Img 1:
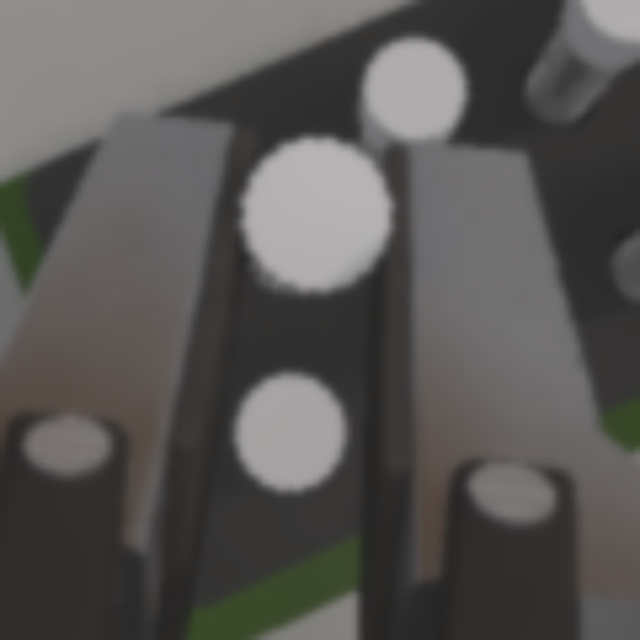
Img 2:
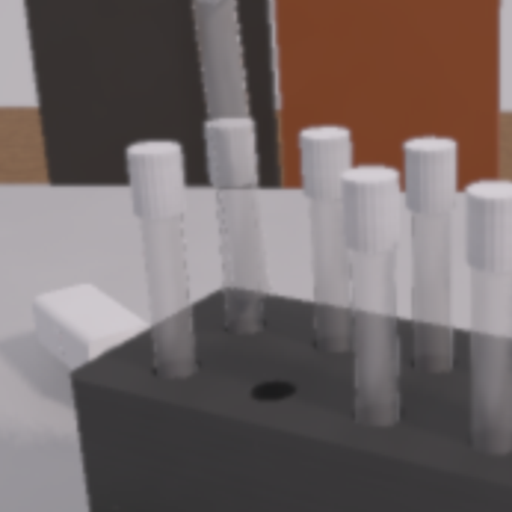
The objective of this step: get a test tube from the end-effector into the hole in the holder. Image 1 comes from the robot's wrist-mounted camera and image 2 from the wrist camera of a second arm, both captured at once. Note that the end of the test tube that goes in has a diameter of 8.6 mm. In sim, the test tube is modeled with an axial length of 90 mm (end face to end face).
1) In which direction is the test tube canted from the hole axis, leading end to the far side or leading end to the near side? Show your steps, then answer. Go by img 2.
If it were straight, the test tube would be seen about 68° from end-on
It's seen about 65° from end-on
Its rear end leans 68 - 65 = 3° to the near side, so its leading end points to the far side
Final answer: Far side
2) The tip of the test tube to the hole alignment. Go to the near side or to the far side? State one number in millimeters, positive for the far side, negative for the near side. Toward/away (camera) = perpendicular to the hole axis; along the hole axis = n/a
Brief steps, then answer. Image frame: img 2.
Leading end at [252, 293], hole at [272, 389]
Gap along the axis ≈ 12.0 mm
Pushed straight in, it lands at [256, 340]
Its miss has a component of 50.1 px to the far side
Scale that way ≈ 1.94 px/mm
Offset = 50.1 / 1.94 = 25.8 mm
Final answer: -25.8
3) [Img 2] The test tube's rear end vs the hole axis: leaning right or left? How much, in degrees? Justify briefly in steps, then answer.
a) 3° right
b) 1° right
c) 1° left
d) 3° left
Leading end at [252, 293]
50 mm back along its center line: [224, 82]
If it were straight, that would be at [236, 78]
The difference has a component of 12.2 px left
At about 4.75 px/mm, that's 12.2 / 4.75 = 2.6 mm
Its rear end leans asin(2.6 / 50) = 3° that way, so its leading end points right
Final answer: d
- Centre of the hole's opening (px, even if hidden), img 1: [472, 350]
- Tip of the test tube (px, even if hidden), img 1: [286, 257]
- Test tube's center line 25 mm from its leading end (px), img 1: [292, 249]
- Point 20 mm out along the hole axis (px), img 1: [490, 340]
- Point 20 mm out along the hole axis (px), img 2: [266, 302]
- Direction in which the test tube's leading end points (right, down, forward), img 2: [0.04, 0.92, 0.38]
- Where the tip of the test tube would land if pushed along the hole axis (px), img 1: [286, 268]
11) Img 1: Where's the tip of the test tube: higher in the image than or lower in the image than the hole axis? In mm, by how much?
10.2 mm higher
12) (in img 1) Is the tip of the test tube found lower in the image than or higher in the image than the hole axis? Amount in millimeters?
10.2 mm higher
